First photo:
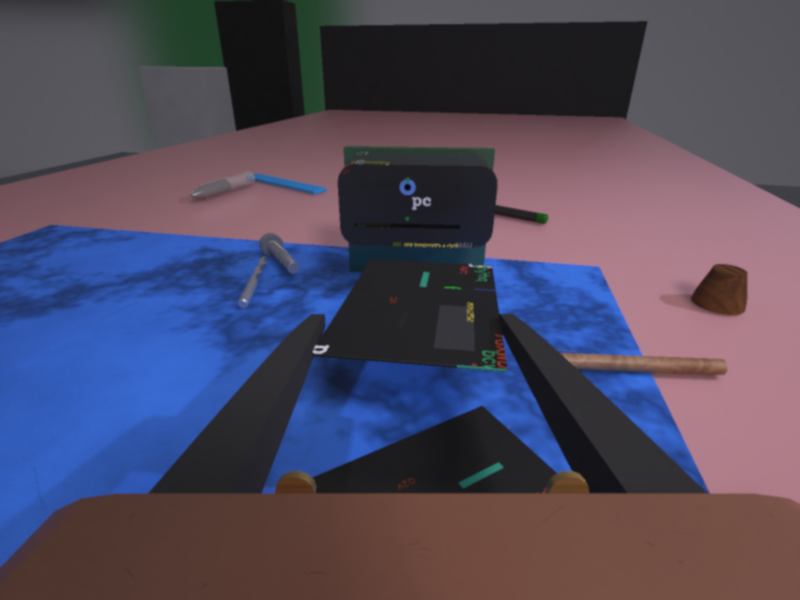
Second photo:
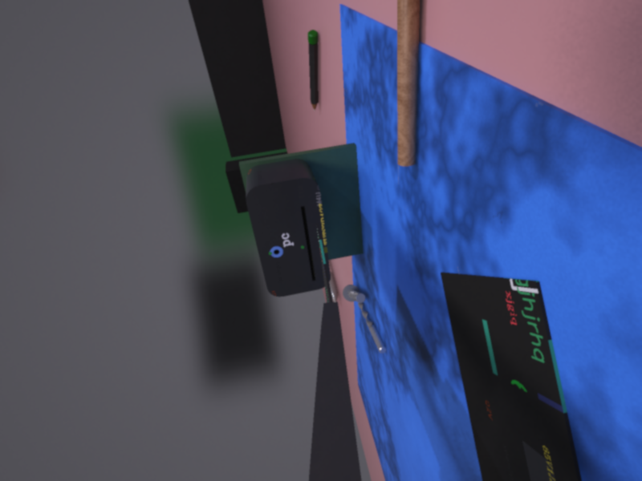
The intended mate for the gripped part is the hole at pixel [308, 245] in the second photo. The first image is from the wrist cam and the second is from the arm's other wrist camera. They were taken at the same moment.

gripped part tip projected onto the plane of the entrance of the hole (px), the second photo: (310, 228)
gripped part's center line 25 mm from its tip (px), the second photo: (329, 301)
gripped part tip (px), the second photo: (322, 266)
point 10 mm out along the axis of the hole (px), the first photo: (406, 232)
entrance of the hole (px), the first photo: (407, 226)
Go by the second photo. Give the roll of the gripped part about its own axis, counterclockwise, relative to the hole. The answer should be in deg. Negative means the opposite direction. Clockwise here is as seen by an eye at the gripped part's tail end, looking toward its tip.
0.0
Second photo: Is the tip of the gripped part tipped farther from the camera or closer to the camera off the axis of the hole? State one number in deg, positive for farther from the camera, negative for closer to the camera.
-4.4
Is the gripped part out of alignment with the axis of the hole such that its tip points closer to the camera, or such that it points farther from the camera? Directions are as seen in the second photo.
closer
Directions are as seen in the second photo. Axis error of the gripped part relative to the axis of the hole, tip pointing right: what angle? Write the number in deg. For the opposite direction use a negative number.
4.6
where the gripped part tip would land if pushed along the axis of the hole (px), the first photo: (430, 232)
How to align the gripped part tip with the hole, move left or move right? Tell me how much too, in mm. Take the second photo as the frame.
left, 4.4 mm
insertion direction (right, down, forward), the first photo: [0.05, -0.46, 0.89]
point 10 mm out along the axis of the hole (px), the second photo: (311, 254)
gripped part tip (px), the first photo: (430, 263)
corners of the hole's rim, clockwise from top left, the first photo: (355, 222), (459, 225), (459, 229), (355, 227)
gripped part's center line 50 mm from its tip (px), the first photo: (419, 308)
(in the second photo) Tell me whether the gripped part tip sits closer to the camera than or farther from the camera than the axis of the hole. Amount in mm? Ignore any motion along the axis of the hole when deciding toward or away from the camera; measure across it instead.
closer, 11.8 mm
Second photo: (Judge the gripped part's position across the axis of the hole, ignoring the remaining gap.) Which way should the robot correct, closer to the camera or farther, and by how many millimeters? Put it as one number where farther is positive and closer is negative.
+11.8 mm
